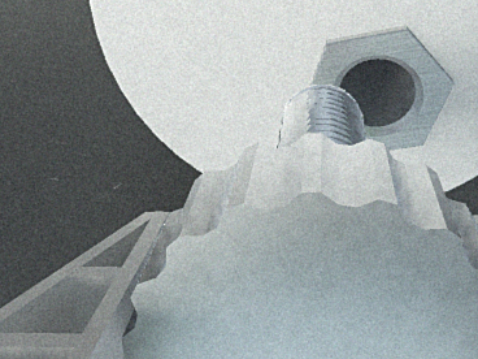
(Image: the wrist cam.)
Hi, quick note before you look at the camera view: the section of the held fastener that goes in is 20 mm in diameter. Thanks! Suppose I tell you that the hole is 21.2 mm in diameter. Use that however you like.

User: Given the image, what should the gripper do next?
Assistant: Tilt the held fastener's back end 10° away from the camera, pivoting on its tip. Shift the held fastener 14 mm right and 6 mm away from the camera. Then slide it straight in.
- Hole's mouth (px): (377, 97)
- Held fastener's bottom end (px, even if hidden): (322, 121)
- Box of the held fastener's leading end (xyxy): [285, 85, 360, 156]
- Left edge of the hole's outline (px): (338, 98)
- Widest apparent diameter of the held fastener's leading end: 75 px
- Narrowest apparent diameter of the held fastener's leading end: 70 px
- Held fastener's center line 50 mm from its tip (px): (321, 229)
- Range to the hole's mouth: 17.4 cm
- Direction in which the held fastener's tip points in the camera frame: [0.00, -0.41, 0.91]
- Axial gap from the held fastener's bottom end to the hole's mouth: 21 mm
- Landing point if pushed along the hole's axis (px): (324, 80)
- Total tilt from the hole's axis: 10°
